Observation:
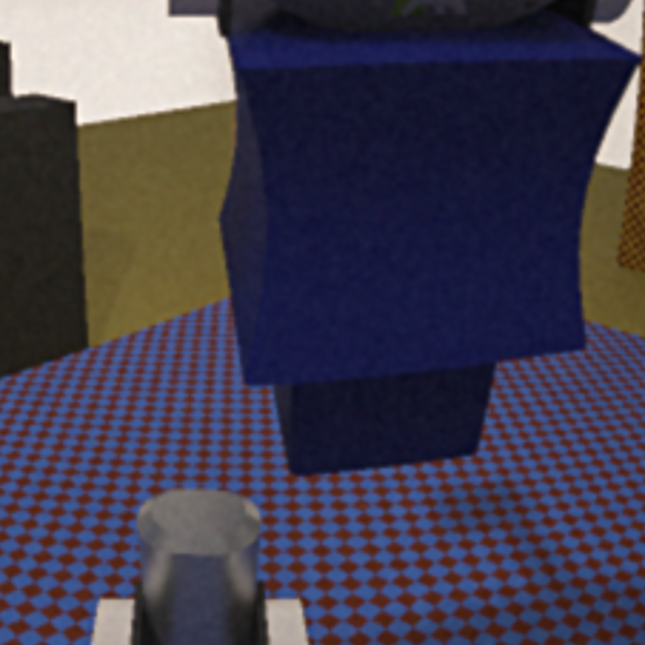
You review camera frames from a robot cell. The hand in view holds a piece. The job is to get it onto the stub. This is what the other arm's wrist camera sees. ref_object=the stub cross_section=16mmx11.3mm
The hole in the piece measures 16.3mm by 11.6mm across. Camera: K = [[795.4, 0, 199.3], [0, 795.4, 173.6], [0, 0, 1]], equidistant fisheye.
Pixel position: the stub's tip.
(198, 511)
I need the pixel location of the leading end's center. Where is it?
(370, 415)
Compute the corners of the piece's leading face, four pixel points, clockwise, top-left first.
(269, 377), (436, 361), (481, 456), (289, 479)
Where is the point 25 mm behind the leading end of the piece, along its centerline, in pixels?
(384, 268)
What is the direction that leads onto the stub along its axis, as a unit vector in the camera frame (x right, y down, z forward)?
[0.00, 0.91, 0.41]
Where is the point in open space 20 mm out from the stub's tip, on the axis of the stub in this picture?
(197, 393)
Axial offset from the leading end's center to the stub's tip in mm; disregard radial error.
1 mm
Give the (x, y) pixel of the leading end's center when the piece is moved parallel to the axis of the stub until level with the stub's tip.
(369, 421)
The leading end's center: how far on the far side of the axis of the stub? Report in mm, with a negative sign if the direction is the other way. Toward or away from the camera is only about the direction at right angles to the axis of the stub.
20
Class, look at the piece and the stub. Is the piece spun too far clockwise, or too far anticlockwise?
anticlockwise
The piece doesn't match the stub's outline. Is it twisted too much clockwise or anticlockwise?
anticlockwise
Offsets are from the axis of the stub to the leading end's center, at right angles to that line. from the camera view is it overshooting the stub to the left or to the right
to the right
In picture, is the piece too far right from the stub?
Yes
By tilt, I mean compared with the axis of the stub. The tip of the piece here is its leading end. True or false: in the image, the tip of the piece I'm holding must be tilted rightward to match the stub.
False
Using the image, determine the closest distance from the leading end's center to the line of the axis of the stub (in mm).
30 mm
